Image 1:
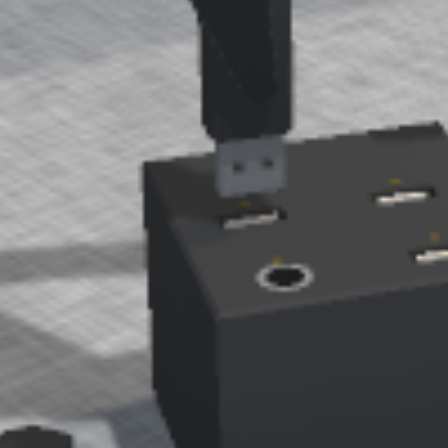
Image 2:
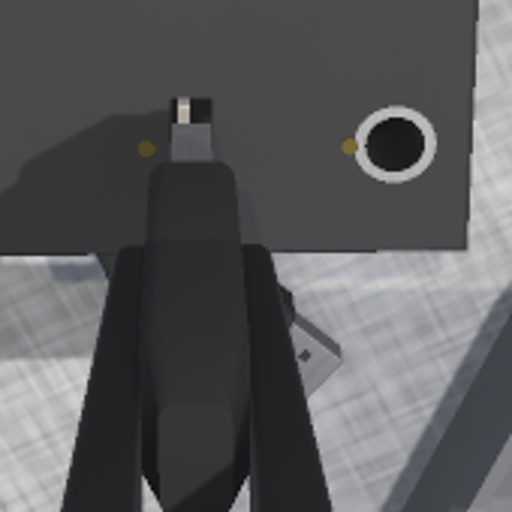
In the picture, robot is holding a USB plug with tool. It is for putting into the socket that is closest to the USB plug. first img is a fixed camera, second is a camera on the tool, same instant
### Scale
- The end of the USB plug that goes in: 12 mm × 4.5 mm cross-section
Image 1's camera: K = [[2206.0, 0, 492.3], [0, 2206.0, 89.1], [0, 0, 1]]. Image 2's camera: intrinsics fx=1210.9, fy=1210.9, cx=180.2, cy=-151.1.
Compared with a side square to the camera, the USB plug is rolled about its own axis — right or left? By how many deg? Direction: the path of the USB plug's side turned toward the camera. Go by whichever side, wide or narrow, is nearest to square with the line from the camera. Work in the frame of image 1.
Can't tell exactly from this view: probably between 11° left and 21° right. I'd look again from closer, or from another side.

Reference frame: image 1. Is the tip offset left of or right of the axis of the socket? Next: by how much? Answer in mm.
0 mm

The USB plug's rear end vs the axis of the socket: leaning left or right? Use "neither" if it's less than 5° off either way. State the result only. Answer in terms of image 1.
neither
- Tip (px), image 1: (250, 188)
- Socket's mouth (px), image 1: (251, 217)
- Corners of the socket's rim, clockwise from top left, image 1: (215, 216), (281, 206), (288, 218), (221, 228)
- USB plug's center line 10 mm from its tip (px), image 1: (249, 139)
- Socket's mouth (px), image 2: (191, 146)
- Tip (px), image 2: (192, 171)
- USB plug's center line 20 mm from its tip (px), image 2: (193, 272)
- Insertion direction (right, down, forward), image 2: [0.00, -0.23, 0.97]
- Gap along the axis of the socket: 6 mm
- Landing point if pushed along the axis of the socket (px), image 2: (191, 146)
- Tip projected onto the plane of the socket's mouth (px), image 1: (251, 217)
